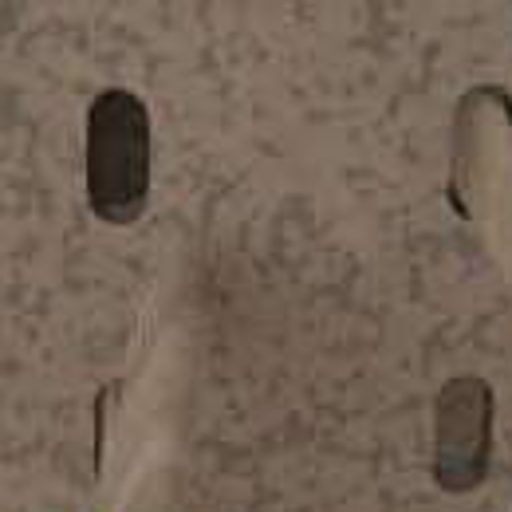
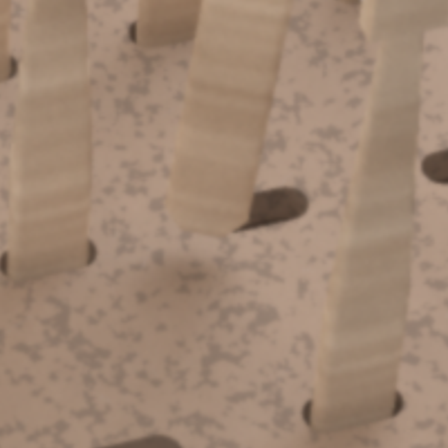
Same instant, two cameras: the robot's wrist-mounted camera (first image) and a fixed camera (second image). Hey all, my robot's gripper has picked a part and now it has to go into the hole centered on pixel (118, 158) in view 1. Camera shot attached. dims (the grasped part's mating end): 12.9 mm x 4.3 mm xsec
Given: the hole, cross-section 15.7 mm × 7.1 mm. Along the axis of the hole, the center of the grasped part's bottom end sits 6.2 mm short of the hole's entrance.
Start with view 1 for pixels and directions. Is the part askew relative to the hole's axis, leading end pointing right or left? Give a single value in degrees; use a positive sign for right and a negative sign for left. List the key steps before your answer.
Leading end at (173,275)
50 mm back along its center line: (157,404)
If it were straight, that would be at (179,459)
The difference has a component of 22.6 px left
At about 11.43 px/mm, that's 22.6 / 11.43 = 2.0 mm
Its back end leans asin(2.0 / 50) = 2° that way, so its leading end points right
So: 2
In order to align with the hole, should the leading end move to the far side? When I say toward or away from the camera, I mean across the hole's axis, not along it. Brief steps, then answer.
View 1: leading end at (173,275), hole at (118,158)
View 2: leading end at (202,228), hole at (260,209)
Let g be the gap along the axis, d the offset away from view 1's camera, and s the offset to the right in view 1
s ≈ 6.5 mm
In view 1 it looks 12.6 mm out along the axis: 0.26 g + 0.96 d - 0.06 s = 12.6
In view 2 it looks -3.7 mm out along the axis: 0.66 g - 0.28 d - 0.7 s = -3.7
Solving: g = 6.3 mm, d = 11.8 mm
So: No
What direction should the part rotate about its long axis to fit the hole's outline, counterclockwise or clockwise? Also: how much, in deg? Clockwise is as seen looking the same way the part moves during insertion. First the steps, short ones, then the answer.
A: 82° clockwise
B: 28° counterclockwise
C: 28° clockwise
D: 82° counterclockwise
Across its leading end, its midline runs from (163,270) to (183,280)
Matched to the hole, that would run from (162,275) to (185,275)
So it's rolled about 28° clockwise
So: B
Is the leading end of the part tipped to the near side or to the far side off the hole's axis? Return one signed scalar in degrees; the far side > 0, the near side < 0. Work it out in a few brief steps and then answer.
If it were straight, the part would be seen about 19° from end-on
It's seen about 13° from end-on
Its back end leans 19 - 13 = 6° to the near side, so its leading end points to the far side
So: 6
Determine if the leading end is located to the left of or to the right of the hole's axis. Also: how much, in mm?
Right, 6.5 mm
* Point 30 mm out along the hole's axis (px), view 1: (112,239)
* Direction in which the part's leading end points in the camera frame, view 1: [0.04, -0.33, 0.94]
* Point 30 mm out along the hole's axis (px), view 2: (273,77)
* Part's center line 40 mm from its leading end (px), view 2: (240,36)
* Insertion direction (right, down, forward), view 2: [0.04, 0.64, 0.77]
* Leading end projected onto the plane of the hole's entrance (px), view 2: (200,254)
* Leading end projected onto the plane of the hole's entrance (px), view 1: (173,258)
